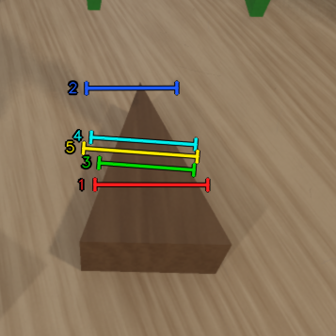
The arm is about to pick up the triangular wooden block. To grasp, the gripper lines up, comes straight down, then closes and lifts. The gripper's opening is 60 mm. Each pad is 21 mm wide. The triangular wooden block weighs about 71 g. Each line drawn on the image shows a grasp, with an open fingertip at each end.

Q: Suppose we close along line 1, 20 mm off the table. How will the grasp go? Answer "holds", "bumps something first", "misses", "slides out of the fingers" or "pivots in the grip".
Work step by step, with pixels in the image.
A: Open fingertips: (94, 184) and (207, 184)
Way in: clear.
The fingers overlap it by 10 mm from their tips.
Width at the pads: 49 mm
Once gripped, the pads press on it about 15° from head-on.
Weight: about 71 g
Center of mass: (145, 193), 2 mm horizontally from the middle of where it's gripped
The pads can hold that.
Answer: holds
